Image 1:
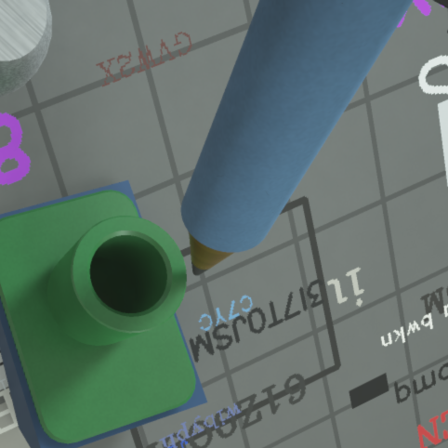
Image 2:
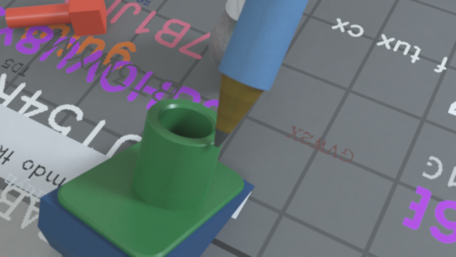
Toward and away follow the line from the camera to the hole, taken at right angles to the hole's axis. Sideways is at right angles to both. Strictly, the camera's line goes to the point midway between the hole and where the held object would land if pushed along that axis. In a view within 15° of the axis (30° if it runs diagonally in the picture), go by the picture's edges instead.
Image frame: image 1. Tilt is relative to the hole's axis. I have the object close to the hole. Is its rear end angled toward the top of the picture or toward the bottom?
Top

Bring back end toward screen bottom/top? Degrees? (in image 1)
Toward screen bottom, 19°

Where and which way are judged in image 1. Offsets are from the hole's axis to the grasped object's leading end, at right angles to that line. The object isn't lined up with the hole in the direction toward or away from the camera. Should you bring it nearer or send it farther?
Nearer
